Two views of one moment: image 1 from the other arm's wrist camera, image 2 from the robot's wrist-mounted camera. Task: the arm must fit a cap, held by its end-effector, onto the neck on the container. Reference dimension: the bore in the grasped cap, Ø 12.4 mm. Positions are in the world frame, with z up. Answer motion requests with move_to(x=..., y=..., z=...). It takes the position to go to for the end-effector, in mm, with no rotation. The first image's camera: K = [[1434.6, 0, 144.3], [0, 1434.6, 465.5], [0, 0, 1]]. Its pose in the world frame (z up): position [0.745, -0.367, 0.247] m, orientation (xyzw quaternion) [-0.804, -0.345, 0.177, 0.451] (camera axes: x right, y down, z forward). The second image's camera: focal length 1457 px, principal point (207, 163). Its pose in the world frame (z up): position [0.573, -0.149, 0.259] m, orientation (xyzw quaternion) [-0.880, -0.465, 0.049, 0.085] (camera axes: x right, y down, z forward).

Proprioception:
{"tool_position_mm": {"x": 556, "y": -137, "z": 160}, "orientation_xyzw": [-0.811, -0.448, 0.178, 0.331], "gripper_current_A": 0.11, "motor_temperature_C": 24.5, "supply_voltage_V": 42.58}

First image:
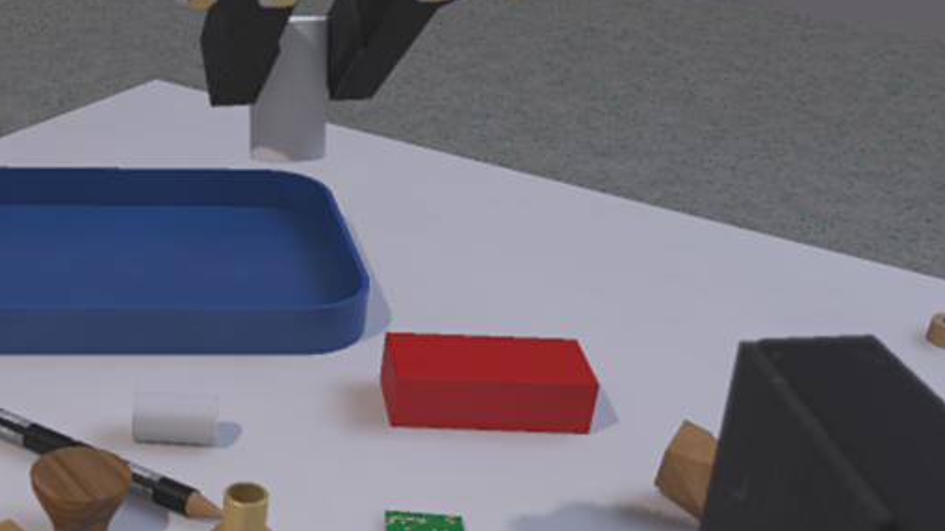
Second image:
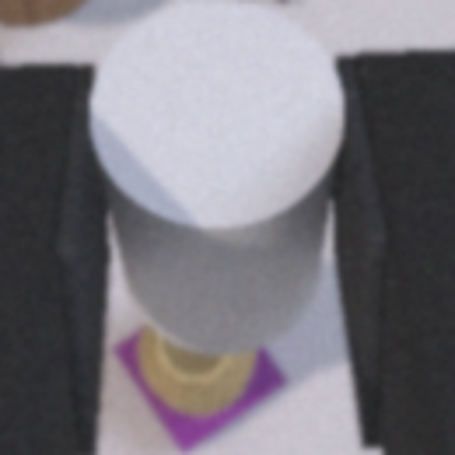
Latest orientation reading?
[-0.811, -0.448, 0.178, 0.331]
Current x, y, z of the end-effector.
{"x": 556, "y": -137, "z": 160}
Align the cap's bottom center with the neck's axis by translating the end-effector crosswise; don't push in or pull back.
move_to(x=555, y=-140, z=160)
